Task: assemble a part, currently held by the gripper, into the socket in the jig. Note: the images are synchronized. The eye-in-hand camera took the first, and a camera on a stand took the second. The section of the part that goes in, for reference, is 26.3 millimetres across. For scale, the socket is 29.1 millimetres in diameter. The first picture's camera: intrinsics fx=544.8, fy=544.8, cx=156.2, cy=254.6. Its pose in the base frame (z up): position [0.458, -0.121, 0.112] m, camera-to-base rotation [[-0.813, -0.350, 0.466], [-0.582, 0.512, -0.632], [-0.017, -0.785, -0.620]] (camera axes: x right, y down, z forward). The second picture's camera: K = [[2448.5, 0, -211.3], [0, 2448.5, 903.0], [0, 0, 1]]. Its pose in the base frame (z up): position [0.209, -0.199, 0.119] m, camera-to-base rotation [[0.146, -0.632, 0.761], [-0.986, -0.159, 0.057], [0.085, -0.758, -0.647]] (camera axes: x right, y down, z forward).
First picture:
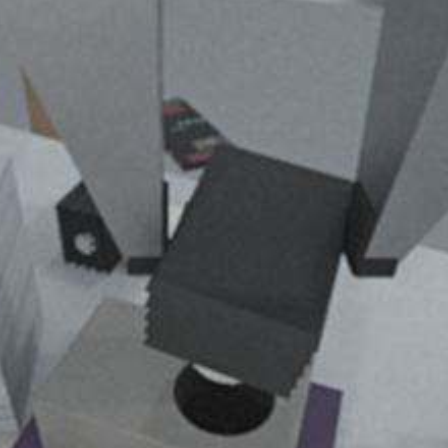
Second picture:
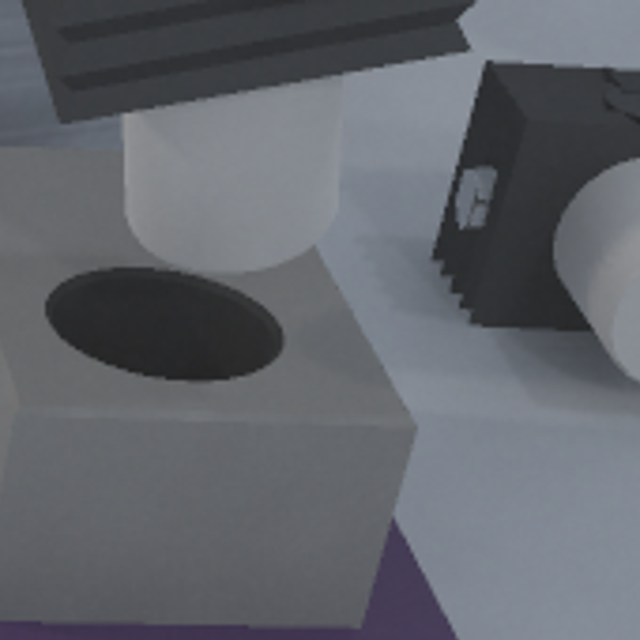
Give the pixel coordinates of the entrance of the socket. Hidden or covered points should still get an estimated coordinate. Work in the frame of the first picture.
[224, 391]
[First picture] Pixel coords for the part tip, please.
[227, 343]
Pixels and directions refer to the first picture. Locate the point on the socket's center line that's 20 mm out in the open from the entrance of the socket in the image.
[228, 347]
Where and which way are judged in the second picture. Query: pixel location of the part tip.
[232, 212]
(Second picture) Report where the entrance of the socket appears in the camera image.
[164, 322]
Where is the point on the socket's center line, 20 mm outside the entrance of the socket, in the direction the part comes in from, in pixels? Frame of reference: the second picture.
[194, 174]
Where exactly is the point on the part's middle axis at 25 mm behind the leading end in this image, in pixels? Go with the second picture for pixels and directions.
[231, 33]
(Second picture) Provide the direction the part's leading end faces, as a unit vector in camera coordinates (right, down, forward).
[0.14, 0.63, 0.76]
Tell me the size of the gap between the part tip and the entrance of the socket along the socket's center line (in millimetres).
14.5 mm
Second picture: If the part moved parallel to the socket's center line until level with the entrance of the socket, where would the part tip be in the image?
[209, 317]
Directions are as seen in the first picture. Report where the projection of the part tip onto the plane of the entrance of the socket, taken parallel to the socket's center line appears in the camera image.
[224, 374]
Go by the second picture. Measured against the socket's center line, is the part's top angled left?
yes
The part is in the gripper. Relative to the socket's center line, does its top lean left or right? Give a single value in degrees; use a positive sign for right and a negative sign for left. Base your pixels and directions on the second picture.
-10
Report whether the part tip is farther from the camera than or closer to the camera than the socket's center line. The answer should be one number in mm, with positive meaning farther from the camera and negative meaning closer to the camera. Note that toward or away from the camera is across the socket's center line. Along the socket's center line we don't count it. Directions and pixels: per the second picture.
+3.6
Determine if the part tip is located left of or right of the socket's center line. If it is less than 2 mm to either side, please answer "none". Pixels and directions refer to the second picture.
right
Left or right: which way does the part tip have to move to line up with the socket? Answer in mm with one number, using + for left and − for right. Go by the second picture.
+5.5
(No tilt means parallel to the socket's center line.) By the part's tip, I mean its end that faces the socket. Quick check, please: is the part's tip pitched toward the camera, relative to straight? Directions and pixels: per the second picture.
No
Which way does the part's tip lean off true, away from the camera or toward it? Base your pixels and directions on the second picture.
Away
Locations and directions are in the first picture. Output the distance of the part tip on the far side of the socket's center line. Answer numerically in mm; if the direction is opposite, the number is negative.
+6.6
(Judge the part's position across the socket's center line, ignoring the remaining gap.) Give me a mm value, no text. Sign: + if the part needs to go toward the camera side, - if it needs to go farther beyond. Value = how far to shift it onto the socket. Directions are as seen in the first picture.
6.6
